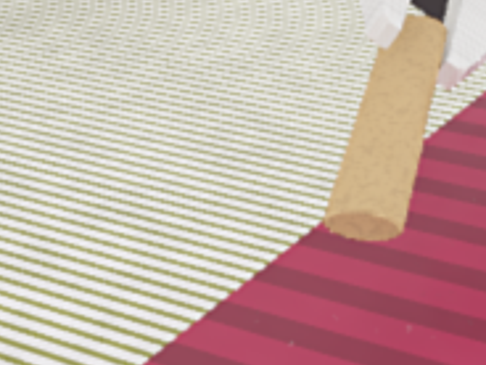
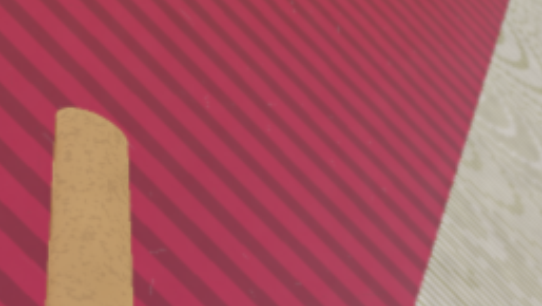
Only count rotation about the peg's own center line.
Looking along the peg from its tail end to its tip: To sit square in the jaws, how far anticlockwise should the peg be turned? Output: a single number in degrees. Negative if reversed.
+30

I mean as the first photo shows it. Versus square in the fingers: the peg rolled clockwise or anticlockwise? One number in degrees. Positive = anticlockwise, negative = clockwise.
+30

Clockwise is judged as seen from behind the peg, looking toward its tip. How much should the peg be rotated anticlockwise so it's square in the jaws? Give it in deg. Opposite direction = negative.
+30
